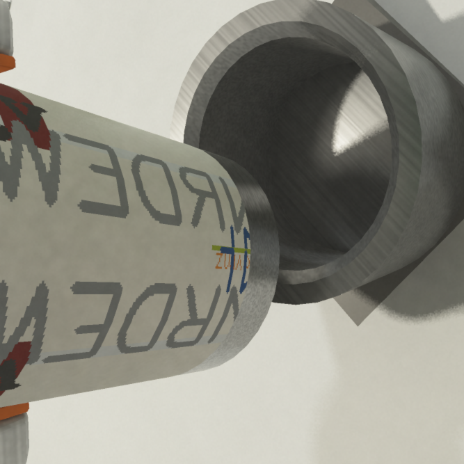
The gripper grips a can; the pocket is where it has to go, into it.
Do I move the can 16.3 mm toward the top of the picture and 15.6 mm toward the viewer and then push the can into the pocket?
Not yet. Tilt the can's tail end 12° toward the bottom of the picture, pivoting on its leading end. Then make that move, and slide it straight in.

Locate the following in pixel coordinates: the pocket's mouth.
(278, 156)

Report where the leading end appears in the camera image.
(200, 260)

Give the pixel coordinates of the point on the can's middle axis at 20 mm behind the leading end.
(98, 253)

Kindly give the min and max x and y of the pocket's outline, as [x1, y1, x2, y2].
[191, 34, 385, 272]

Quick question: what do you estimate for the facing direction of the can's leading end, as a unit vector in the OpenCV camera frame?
[0.50, 0.10, 0.86]

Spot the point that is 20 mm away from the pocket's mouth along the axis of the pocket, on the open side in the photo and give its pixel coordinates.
(191, 153)

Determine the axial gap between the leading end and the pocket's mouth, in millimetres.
4.6

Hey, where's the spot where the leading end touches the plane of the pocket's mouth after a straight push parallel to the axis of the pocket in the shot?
(217, 257)

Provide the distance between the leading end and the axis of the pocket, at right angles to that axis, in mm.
22.6
